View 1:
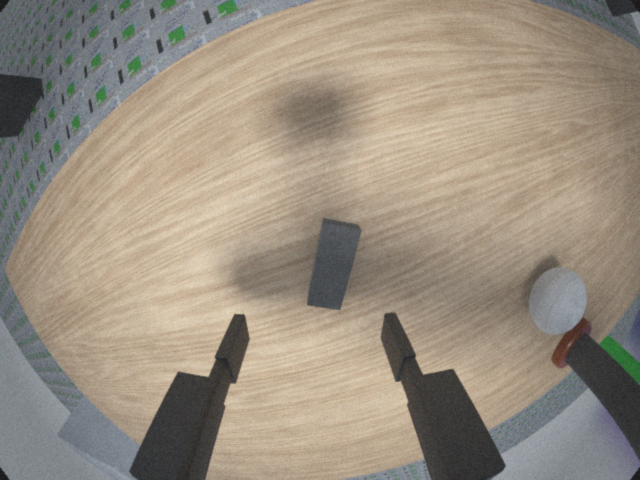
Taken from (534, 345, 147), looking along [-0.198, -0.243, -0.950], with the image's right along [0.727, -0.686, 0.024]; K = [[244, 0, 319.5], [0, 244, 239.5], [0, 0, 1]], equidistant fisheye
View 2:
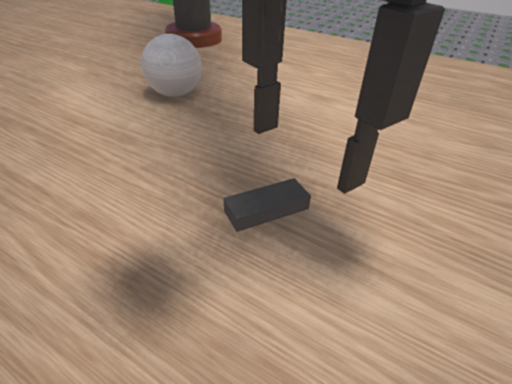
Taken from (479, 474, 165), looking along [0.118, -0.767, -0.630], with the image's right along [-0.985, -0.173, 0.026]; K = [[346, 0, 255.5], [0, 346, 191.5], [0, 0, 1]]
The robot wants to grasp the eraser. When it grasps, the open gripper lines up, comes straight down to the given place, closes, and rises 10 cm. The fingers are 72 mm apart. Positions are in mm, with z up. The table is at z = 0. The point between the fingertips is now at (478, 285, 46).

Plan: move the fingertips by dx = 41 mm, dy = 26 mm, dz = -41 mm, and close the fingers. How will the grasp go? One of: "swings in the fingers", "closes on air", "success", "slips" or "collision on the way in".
success

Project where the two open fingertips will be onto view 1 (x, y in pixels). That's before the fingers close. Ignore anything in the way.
(274, 222) and (391, 222)

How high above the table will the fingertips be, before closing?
5 mm
